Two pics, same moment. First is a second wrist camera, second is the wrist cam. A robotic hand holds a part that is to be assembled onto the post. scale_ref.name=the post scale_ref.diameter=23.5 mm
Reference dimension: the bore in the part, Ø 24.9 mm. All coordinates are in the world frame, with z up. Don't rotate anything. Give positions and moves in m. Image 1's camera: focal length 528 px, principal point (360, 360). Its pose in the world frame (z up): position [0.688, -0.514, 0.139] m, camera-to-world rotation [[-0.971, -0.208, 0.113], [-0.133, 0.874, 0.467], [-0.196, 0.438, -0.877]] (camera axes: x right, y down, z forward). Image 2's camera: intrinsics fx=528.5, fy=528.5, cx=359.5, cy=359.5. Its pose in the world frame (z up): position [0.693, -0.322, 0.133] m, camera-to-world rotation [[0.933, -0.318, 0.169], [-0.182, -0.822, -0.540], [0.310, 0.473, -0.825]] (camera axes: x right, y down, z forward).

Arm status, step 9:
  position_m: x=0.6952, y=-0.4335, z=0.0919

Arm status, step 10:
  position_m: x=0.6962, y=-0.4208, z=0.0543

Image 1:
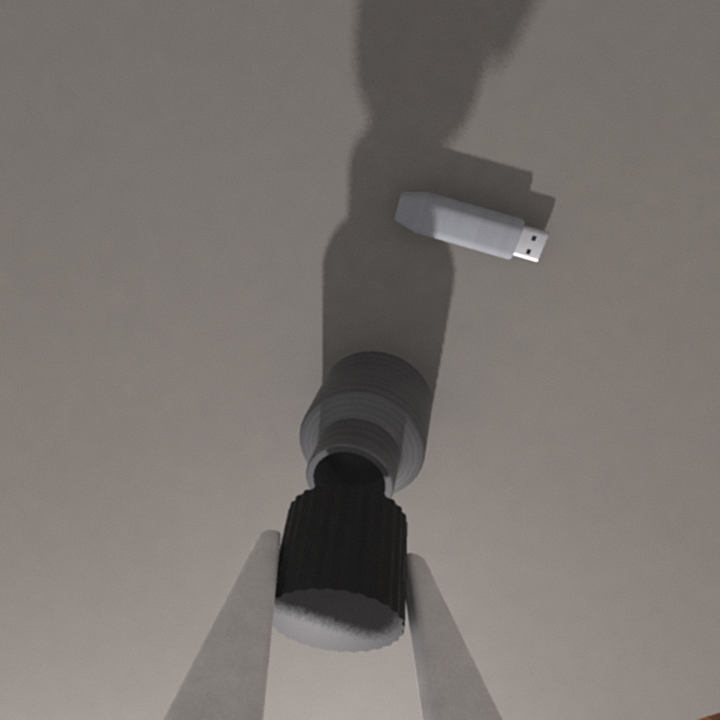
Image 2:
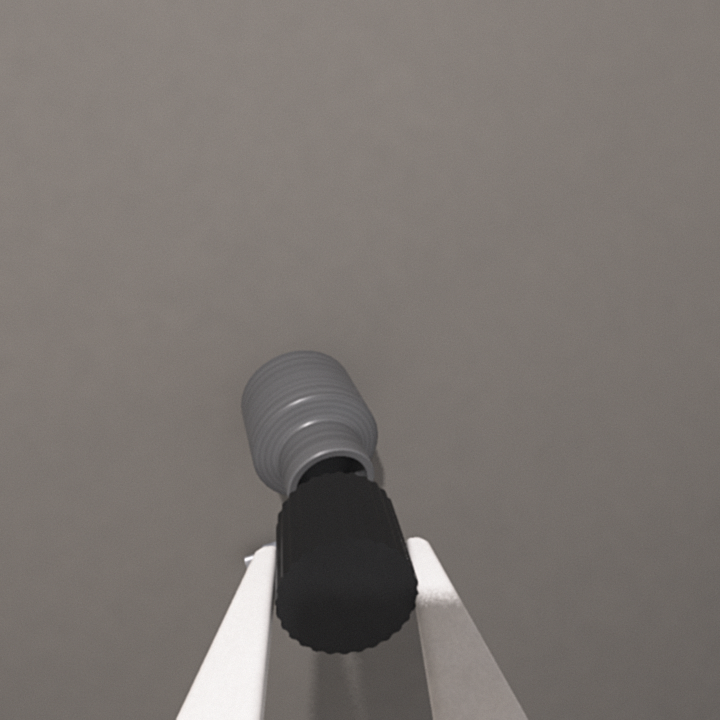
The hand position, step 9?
x=0.6952, y=-0.4335, z=0.0919
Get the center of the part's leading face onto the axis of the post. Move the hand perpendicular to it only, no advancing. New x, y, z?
x=0.6987, y=-0.4211, z=0.0543
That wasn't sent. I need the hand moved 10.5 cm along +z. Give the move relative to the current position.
x=0.0000, y=0.0000, z=0.1050
